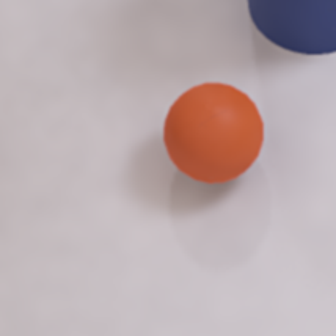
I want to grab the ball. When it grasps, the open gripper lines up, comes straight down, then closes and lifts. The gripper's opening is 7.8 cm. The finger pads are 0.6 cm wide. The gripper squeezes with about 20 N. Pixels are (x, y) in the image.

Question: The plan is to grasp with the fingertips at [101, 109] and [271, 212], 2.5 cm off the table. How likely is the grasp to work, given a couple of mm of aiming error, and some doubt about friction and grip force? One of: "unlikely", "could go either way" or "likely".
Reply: unlikely
